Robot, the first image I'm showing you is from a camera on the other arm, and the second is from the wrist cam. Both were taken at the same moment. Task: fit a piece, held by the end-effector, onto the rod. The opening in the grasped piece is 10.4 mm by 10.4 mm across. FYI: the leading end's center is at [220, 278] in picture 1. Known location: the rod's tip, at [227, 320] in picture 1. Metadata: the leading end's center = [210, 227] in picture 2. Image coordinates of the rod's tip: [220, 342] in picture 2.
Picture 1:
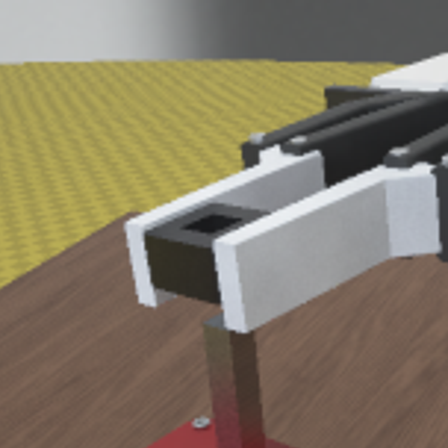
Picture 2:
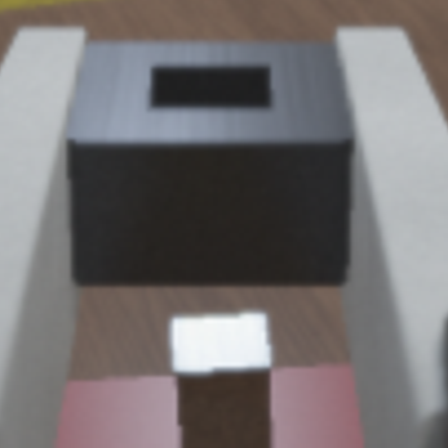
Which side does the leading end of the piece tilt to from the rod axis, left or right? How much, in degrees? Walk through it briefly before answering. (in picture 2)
Leading end at [210, 227]
10 mm back along its center line: [210, 122]
If it were straight, that would be at [206, 123]
The difference has a component of 4.7 px right
At about 11.56 px/mm, that's 4.7 / 11.56 = 0.4 mm
Its top leans asin(0.4 / 10) = 2° that way, so its leading end points left
Answer: Left, 2°
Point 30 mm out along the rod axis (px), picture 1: [214, 197]
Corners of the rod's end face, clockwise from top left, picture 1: [202, 323], [226, 310], [253, 317], [229, 331]
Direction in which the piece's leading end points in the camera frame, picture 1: [0.12, 0.91, 0.41]
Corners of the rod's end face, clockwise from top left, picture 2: [172, 321], [262, 315], [270, 364], [175, 370]
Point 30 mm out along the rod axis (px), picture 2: [205, 30]
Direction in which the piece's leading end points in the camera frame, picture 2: [0.00, 0.92, 0.40]
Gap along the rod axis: 11.1 mm
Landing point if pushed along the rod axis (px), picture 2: [215, 334]
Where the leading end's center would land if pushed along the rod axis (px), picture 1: [224, 322]

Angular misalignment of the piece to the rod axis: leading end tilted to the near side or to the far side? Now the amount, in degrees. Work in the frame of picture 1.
Near side, 1°
